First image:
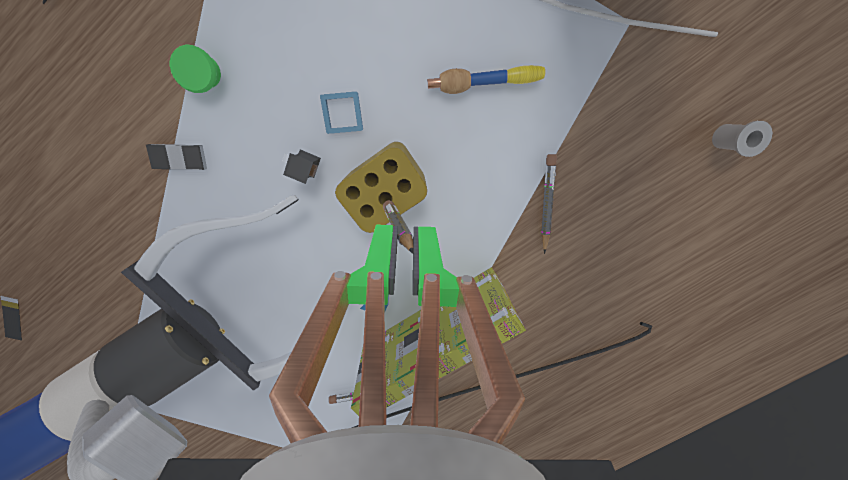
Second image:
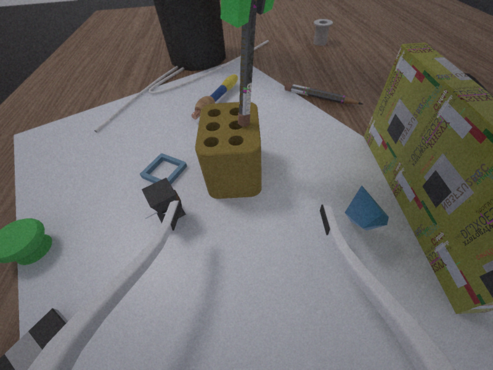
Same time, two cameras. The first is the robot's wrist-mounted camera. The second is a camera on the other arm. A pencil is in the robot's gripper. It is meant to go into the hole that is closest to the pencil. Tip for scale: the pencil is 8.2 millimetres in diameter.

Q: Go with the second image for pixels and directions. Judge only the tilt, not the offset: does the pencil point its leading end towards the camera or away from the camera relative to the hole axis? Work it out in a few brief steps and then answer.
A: If it were straight, the pencil would be seen about 53° from end-on
It's seen about 62° from end-on
Its back end leans 62 - 53 = 9° away from the camera, so its leading end points towards the camera
Answer: Towards
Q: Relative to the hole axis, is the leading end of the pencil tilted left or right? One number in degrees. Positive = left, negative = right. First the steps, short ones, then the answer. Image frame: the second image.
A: Leading end at (243, 124)
50 mm back along its center line: (247, 40)
If it were straight, that would be at (237, 44)
The difference has a component of 11.5 px right
At about 1.89 px/mm, that's 11.5 / 1.89 = 6.1 mm
Its back end leans asin(6.1 / 50) = 7° that way, so its leading end points left
Answer: 7
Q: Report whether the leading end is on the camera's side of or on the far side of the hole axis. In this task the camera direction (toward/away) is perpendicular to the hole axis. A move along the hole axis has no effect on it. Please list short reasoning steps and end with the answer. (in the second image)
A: The second image: leading end at (243, 124), hole at (236, 124)
The first image: leading end at (388, 205), hole at (385, 198)
Let g be the gap along the axis, d the offset away from the second image's camera, and s the offset to the right in the second image
s ≈ 5.2 mm
In the second image it looks -0.3 mm out along the axis: 0.8 g + 0.6 d - 0.01 s = -0.3
In the first image it looks 4.2 mm out along the axis: 0.25 g - 0.78 d + 0.57 s = 4.2
Solving: g = 0.7 mm, d = -1.4 mm
Answer: Camera's side
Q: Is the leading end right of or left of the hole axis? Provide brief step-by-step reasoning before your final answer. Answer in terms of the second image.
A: Leading end at (243, 124), hole at (236, 124)
Gap along the axis ≈ 0.7 mm
Pushed straight in, it lands at (243, 125)
Its miss has a component of 7.7 px right
Scale that way ≈ 1.46 px/mm
Offset = 7.7 / 1.46 = 5.3 mm
Answer: Right
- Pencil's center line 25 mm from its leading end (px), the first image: (393, 216)
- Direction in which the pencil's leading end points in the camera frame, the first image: [-0.23, -0.35, 0.91]
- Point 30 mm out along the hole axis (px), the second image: (231, 82)
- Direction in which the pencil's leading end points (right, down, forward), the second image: [-0.06, 0.75, 0.66]
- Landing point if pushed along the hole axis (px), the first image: (388, 205)
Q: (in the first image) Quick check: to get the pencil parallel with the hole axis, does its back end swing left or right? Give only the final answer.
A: Left
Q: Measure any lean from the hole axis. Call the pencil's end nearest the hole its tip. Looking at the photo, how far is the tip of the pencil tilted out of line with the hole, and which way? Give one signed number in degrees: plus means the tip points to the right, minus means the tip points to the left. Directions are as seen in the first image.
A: -11°
